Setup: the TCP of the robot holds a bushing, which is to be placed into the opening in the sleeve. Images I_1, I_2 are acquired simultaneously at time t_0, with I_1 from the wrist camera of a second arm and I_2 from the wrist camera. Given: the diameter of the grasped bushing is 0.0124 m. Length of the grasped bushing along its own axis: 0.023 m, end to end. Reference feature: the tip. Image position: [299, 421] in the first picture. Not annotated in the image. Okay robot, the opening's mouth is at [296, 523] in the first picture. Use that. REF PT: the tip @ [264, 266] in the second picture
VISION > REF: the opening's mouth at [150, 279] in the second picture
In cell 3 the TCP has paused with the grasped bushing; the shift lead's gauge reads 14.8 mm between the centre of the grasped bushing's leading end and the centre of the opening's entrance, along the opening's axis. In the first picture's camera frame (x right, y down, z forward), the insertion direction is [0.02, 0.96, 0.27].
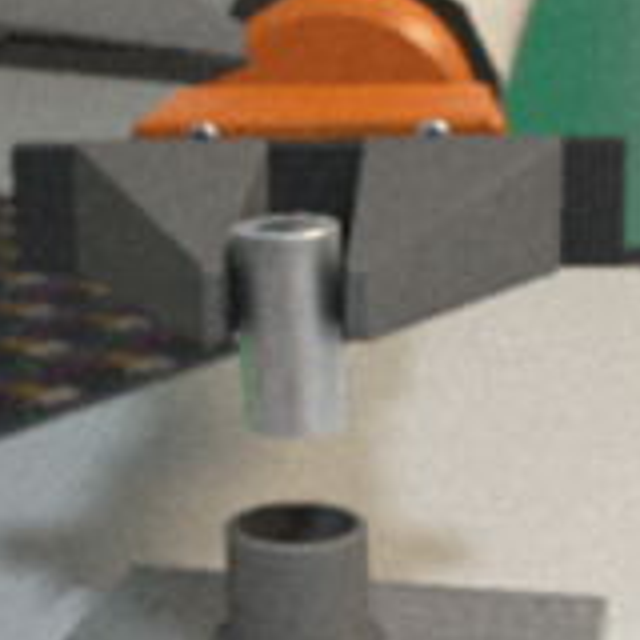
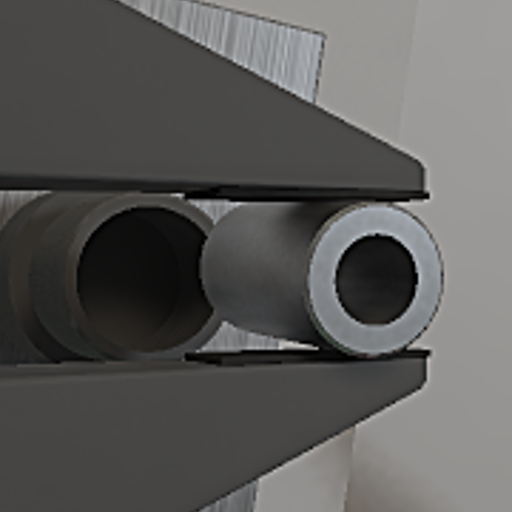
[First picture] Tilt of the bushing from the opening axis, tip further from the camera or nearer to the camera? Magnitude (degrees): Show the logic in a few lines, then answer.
If it were straight, the bushing would be seen about 74° from end-on
It's seen about 72° from end-on
Its rear end leans 74 - 72 = 2° nearer to the camera, so its tip points further from the camera
Answer: Further, 2°

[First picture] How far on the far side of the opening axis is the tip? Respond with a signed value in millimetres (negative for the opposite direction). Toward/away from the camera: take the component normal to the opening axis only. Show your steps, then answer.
The first picture: tip at [299, 421], opening at [296, 523]
The second picture: tip at [264, 266], opening at [150, 279]
Let g be the gap along the axis, d the offset away from the first picture's camera, and s the offset to the right in the first picture
s ≈ 0.6 mm
In the first picture it looks 11.8 mm out along the axis: 0.94 g + 0.33 d = 11.8
In the second picture it looks 10.3 mm out along the axis: 0.27 g - 0.96 d - 0.07 s = 10.3
Solving: g = 14.9 mm, d = -6.6 mm
Answer: -6.6
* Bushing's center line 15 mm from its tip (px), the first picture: [289, 295]
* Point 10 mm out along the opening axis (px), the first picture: [294, 445]
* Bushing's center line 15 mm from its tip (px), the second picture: [333, 275]
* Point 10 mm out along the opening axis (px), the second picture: [180, 279]
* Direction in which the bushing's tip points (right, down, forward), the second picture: [-0.51, -0.05, 0.86]
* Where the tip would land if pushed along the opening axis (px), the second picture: [213, 268]
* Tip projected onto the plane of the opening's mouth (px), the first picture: [301, 541]

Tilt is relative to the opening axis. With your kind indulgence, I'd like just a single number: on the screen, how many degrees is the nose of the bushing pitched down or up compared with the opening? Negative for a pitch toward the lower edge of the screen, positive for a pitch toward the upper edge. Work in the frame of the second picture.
+3°

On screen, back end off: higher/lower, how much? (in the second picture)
Lower, 3°
